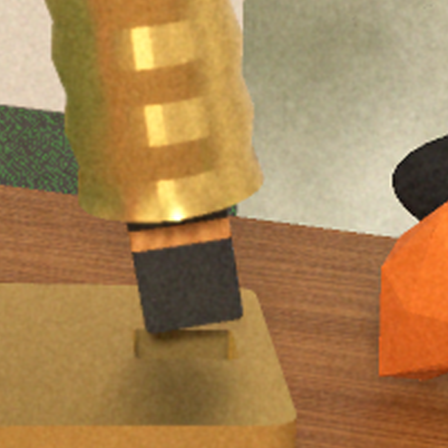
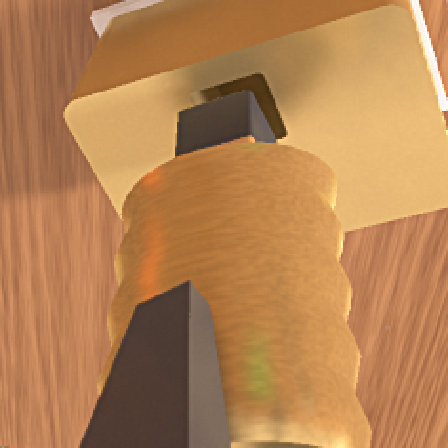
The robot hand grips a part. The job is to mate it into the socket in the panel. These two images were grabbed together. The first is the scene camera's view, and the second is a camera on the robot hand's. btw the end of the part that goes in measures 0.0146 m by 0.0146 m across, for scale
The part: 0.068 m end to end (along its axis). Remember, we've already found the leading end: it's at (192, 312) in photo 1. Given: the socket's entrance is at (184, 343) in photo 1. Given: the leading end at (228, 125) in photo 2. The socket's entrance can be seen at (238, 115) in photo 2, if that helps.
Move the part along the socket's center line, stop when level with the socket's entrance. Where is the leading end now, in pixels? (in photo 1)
(191, 341)

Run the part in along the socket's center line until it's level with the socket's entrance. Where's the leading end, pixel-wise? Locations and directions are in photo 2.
(230, 112)

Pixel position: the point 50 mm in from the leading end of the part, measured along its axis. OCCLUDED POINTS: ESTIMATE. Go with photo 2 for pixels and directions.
(227, 365)

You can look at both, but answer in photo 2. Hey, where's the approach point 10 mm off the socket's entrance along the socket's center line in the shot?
(234, 144)

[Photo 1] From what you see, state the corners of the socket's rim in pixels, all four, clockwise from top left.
(131, 328), (231, 329), (239, 359), (134, 358)

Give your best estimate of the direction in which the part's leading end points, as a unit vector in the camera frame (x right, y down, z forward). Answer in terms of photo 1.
[0.09, 0.93, 0.36]

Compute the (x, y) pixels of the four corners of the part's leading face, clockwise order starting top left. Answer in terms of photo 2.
(179, 110), (249, 88), (275, 140), (209, 160)

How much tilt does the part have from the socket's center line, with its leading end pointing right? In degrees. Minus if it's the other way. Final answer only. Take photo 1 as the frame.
+10

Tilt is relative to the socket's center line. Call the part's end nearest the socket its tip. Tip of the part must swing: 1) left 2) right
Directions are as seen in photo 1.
1

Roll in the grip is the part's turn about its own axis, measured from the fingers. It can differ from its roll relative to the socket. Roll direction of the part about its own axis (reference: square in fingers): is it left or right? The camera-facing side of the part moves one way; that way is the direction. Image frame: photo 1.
left

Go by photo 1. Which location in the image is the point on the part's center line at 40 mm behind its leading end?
(149, 52)

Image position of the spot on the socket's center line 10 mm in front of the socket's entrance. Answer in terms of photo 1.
(186, 280)

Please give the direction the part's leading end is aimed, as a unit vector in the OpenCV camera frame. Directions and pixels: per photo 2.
[-0.02, -0.65, 0.76]

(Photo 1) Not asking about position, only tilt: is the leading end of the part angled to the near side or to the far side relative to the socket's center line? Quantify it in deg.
far side, 2°

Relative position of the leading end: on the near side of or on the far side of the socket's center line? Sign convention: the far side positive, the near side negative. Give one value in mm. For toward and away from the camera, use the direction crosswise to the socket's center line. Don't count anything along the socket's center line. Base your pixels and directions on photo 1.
+1

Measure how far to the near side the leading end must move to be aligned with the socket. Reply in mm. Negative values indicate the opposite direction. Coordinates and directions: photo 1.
+1

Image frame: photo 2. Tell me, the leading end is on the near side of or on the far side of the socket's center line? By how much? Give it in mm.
0 mm
